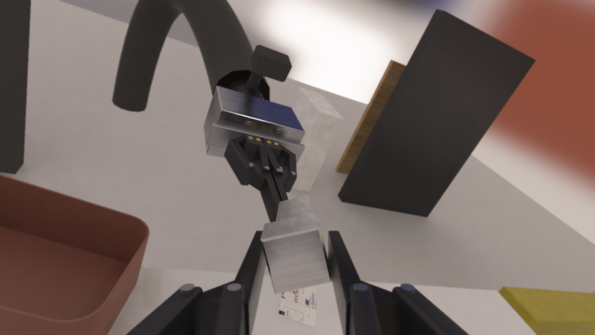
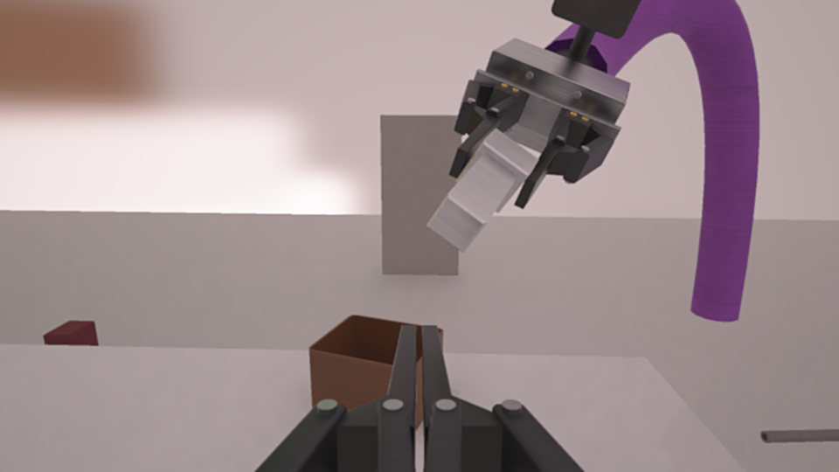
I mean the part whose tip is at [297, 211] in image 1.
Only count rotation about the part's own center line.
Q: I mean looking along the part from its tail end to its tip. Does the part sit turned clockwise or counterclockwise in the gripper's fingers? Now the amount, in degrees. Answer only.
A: 13 degrees counterclockwise

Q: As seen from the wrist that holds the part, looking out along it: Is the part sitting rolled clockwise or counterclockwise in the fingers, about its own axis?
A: Counterclockwise

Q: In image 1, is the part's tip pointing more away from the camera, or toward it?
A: Away

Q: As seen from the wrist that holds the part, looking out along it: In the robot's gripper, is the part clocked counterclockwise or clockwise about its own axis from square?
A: Counterclockwise
